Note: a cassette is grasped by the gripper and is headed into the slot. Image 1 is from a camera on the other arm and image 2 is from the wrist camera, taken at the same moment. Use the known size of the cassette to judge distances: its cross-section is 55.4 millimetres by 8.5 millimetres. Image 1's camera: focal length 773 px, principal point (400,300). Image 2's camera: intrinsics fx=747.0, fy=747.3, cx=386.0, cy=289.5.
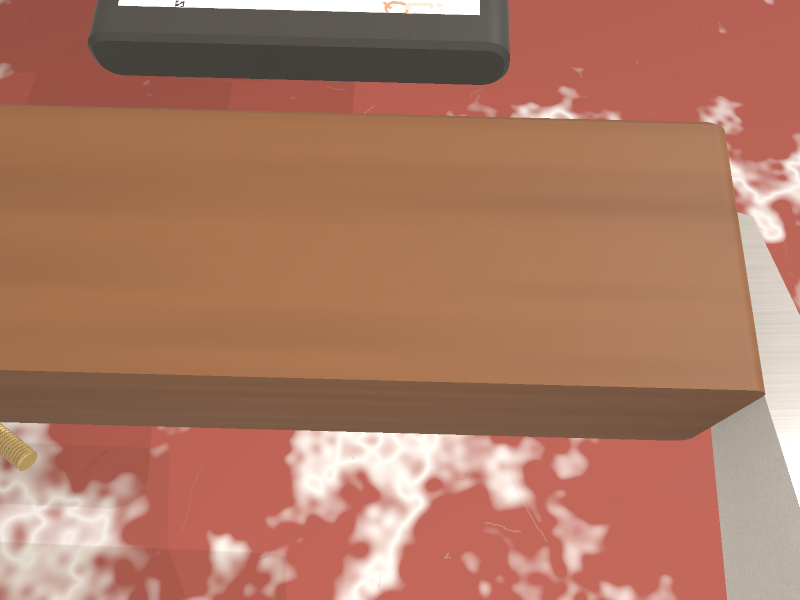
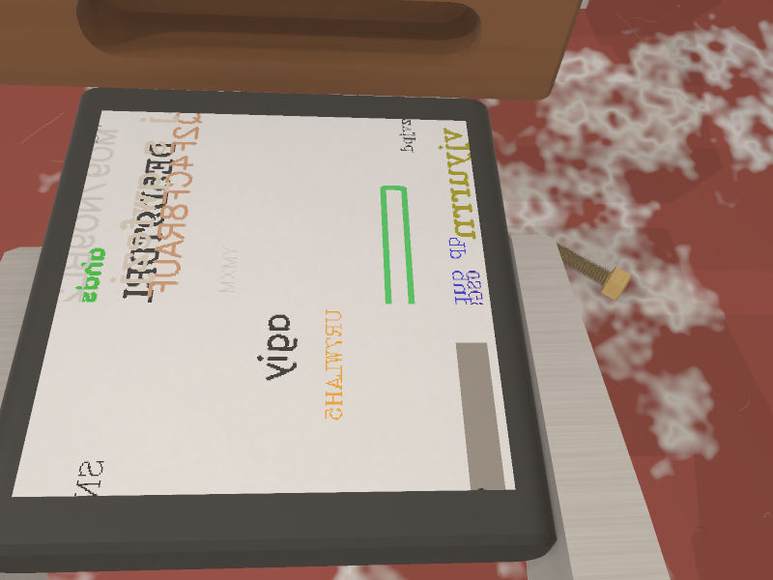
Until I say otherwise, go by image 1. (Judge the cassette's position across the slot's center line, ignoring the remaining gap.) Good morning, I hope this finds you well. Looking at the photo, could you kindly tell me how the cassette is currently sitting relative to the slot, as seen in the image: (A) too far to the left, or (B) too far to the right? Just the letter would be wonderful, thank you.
A

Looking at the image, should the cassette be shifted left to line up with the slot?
No

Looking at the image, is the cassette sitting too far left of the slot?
Yes

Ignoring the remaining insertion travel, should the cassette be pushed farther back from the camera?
No.

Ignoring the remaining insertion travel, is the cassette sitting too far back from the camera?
Yes.

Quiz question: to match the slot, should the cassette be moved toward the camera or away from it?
Toward it
